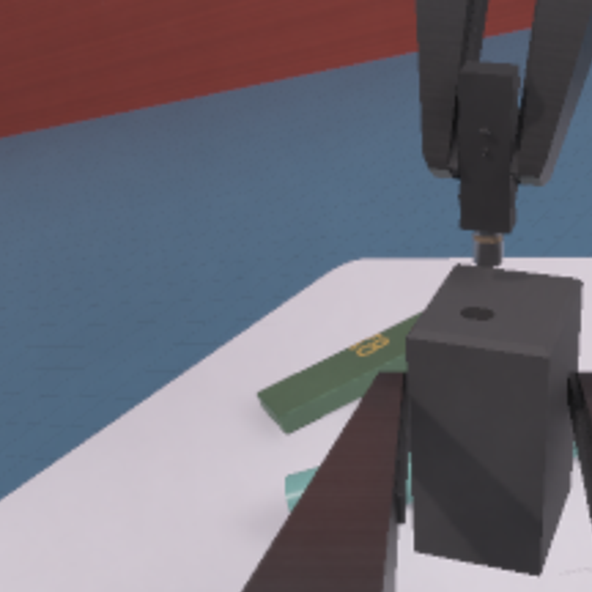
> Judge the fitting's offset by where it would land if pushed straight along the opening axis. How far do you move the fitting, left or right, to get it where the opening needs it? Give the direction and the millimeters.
1.4 mm left
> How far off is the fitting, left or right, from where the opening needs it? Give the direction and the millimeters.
1.4 mm right
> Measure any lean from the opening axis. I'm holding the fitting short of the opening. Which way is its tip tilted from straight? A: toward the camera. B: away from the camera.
B
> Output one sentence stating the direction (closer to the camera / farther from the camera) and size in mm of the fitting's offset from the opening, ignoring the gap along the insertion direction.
The fitting is 10.0 mm farther from the camera.
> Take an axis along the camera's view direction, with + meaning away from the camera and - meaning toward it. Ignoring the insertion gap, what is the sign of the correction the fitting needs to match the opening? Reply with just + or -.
-
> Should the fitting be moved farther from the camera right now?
No
